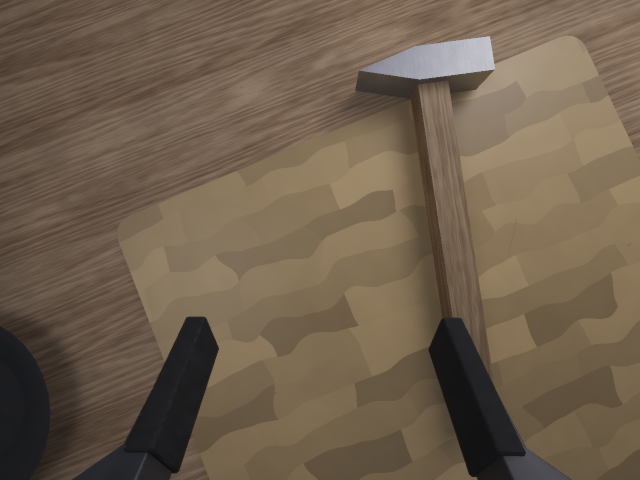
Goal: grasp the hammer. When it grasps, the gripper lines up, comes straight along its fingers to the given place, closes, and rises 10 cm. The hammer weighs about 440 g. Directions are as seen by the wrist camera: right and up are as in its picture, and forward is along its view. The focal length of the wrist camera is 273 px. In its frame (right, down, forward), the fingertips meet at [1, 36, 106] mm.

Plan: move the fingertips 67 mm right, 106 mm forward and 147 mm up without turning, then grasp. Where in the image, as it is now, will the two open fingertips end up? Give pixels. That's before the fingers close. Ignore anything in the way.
[353, 96] and [463, 96]

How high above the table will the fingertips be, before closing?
12 mm

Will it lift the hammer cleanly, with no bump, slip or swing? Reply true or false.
true

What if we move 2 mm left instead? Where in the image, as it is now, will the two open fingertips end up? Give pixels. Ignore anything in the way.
[208, 333] and [429, 334]

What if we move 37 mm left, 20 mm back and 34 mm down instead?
[73, 464] and [342, 466]

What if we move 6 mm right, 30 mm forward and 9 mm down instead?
[248, 331] and [419, 332]

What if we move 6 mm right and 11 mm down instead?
[228, 362] and [448, 363]
